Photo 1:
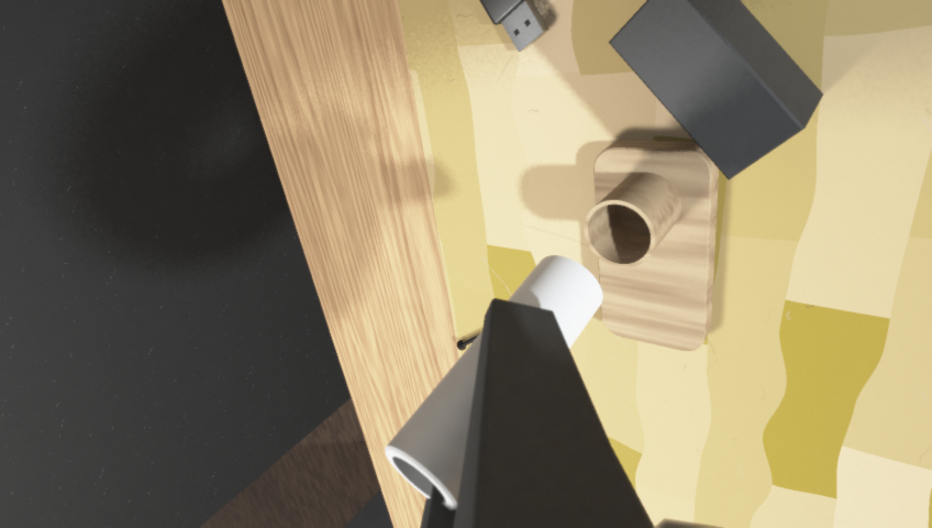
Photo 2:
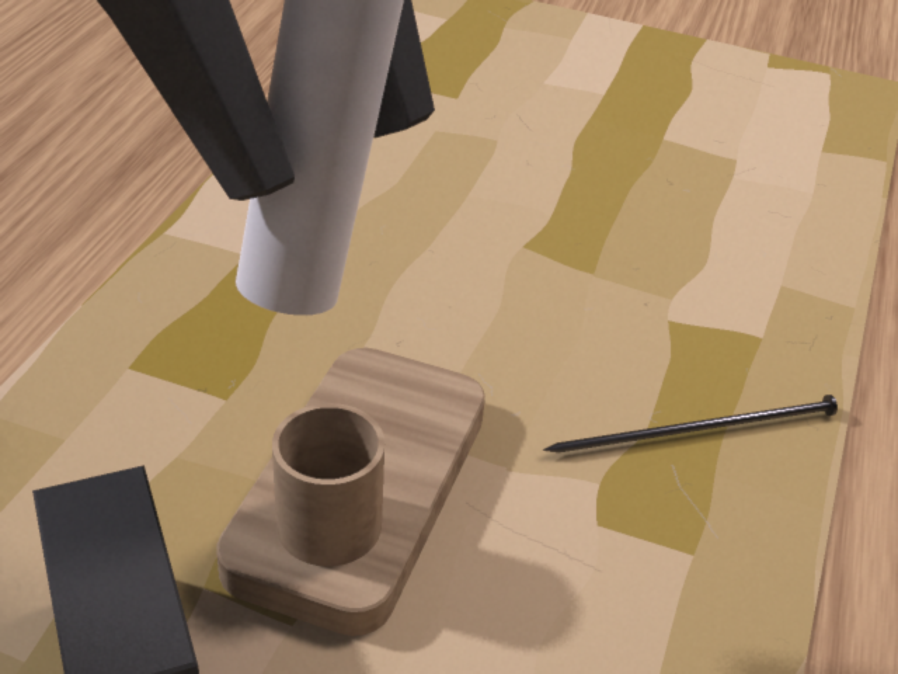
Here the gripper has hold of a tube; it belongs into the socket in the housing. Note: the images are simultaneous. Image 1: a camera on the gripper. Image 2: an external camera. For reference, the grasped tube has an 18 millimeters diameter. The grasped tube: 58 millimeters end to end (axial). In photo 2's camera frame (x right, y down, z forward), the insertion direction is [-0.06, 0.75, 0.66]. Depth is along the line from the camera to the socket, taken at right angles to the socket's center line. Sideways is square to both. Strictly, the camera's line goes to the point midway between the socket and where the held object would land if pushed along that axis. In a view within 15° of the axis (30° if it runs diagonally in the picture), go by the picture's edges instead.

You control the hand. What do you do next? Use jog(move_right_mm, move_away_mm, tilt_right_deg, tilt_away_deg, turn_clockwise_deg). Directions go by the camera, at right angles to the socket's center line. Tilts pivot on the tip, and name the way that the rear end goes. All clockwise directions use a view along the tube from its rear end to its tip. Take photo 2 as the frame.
jog(7.1, 3.9, -11, -11, 0)
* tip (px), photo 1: (569, 283)
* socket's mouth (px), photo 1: (618, 234)
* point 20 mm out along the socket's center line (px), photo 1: (591, 263)
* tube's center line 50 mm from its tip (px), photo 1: (444, 445)
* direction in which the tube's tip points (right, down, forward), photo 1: [0.59, -0.63, 0.50]
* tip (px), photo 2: (287, 289)
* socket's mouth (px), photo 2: (328, 442)
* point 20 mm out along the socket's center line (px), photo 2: (328, 369)
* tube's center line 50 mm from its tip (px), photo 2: (342, 9)
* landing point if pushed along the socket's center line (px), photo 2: (293, 457)
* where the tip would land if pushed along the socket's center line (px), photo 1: (632, 216)
